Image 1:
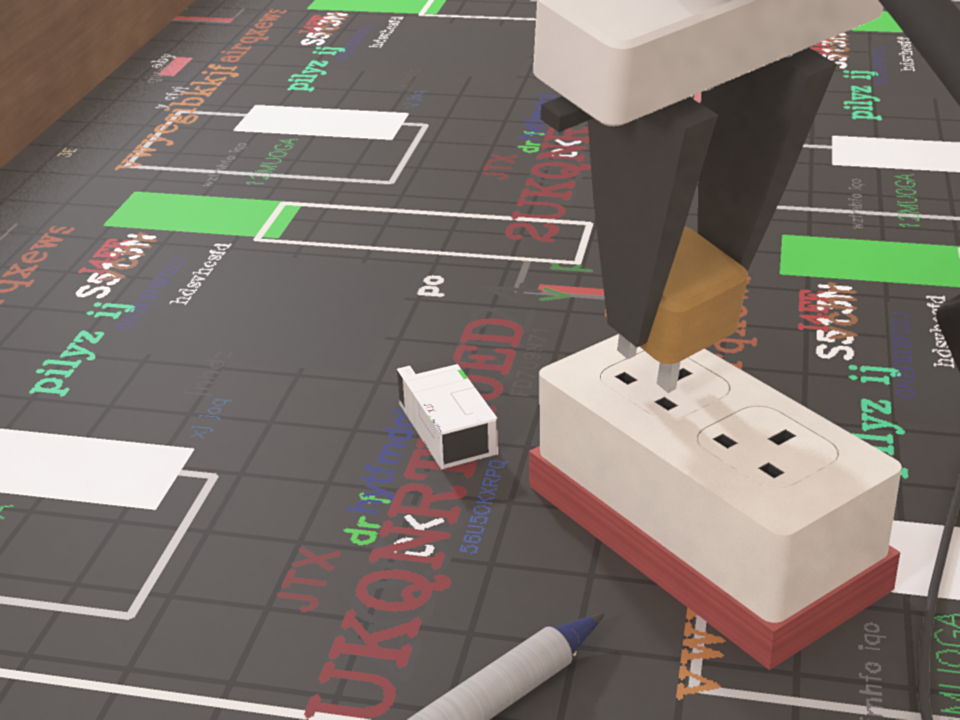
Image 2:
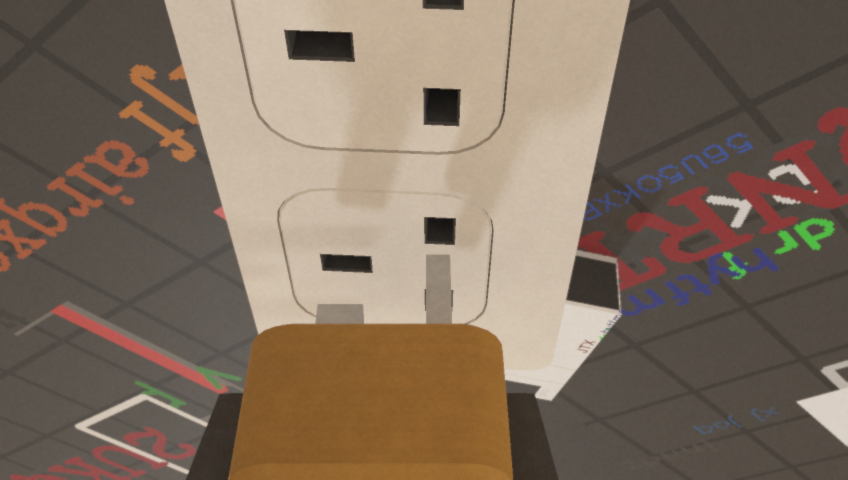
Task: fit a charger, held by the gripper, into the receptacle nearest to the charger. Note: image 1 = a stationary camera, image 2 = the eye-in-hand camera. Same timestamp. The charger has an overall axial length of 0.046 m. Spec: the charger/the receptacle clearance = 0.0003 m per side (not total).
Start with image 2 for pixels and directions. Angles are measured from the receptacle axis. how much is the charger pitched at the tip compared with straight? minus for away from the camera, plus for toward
-10°
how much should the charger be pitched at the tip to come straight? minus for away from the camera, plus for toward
+10°
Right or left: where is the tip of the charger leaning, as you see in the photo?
left
